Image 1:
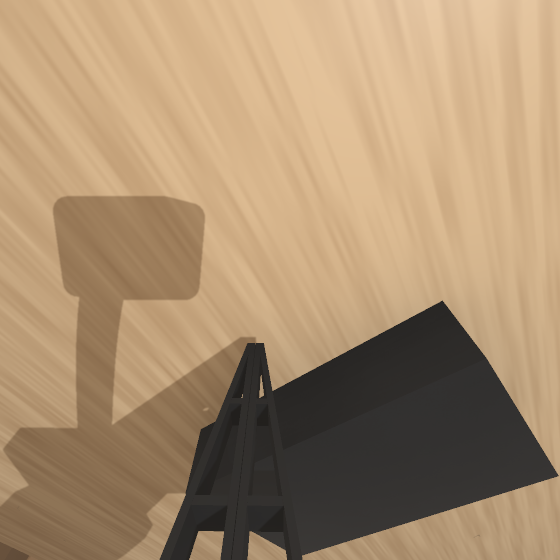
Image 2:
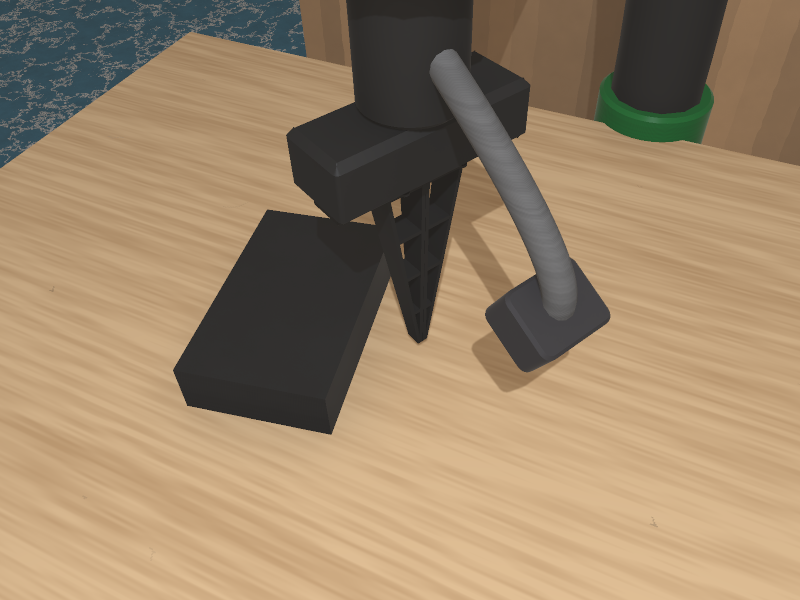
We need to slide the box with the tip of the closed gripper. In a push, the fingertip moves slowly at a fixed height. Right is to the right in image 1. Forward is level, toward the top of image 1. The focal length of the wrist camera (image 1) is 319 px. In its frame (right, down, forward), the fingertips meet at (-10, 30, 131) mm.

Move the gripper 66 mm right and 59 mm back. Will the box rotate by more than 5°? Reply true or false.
true

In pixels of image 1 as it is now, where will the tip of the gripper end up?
(390, 439)

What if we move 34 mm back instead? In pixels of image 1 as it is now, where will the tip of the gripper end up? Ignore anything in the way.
(258, 406)
